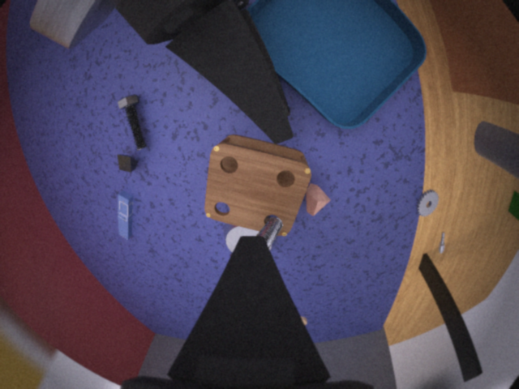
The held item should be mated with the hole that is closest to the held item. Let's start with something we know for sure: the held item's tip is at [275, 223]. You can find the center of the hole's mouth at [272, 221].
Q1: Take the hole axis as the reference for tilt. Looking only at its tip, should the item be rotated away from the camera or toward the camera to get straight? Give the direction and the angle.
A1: Toward the camera, 7°
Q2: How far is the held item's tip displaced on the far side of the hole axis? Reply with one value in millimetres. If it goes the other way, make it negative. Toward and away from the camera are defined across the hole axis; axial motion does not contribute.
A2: -0.4
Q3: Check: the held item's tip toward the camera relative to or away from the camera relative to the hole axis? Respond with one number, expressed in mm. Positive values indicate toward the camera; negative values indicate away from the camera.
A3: +0.4
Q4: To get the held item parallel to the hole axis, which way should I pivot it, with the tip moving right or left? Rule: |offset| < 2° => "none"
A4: left
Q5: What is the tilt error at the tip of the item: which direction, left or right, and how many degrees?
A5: Right, 17°
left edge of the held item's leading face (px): [268, 222]
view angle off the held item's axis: 33°
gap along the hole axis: 3.8 mm
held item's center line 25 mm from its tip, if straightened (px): [274, 239]
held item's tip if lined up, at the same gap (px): [271, 223]
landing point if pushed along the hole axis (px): [275, 221]
